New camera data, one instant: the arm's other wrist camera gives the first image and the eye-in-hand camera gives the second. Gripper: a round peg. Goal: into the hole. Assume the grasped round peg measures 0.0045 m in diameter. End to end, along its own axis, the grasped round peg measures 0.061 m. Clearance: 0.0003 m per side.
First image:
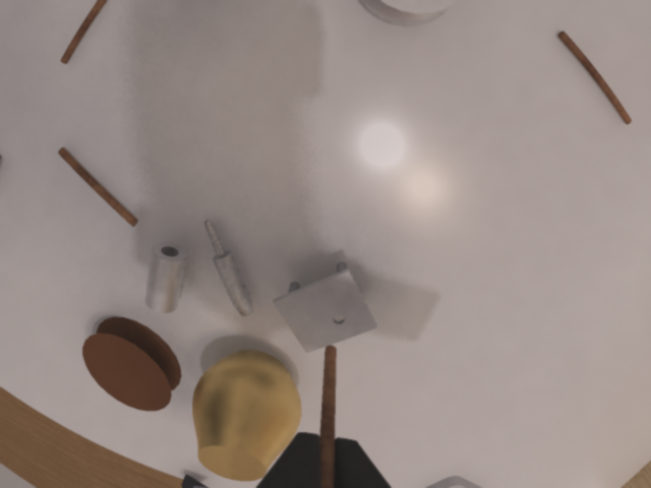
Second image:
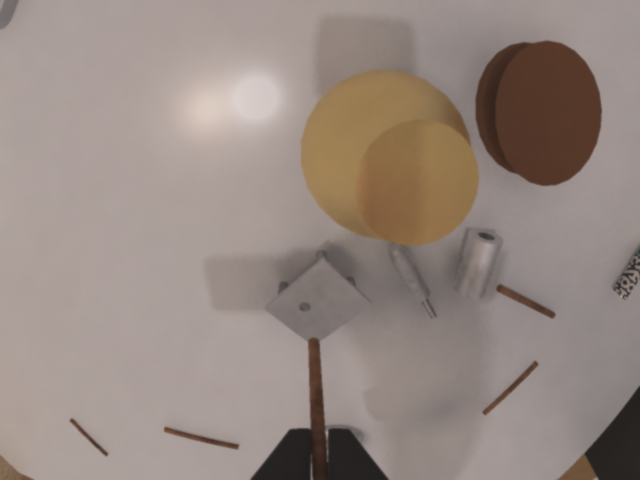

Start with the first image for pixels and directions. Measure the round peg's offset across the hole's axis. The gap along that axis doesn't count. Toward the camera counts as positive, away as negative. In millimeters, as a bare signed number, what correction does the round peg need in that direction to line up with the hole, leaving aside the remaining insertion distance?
-1.3

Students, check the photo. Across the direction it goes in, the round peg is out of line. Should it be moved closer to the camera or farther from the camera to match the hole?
Farther

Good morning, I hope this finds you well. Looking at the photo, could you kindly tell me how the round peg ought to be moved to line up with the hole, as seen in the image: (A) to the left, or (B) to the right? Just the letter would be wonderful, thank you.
B

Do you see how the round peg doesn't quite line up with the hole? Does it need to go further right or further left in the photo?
It needs to go further right.

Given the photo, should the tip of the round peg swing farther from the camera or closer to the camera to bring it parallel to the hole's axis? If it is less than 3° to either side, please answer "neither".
neither
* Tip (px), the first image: (330, 349)
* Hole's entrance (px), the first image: (338, 319)
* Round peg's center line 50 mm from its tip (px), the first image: (326, 459)
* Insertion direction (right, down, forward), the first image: [0.04, -0.38, 0.92]
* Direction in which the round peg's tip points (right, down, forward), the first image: [0.04, -0.38, 0.92]
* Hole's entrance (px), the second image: (304, 307)
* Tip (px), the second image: (313, 341)
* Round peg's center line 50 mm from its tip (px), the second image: (319, 455)
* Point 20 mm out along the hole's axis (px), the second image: (305, 337)
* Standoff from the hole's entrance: 22.0 mm
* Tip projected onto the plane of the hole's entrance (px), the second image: (312, 307)
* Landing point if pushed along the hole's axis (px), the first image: (331, 317)

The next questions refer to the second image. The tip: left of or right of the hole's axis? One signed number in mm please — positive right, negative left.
+3.3

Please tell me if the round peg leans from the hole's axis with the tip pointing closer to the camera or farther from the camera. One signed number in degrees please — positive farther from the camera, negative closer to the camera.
0.0

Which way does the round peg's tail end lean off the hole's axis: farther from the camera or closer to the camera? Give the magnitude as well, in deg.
0.0°
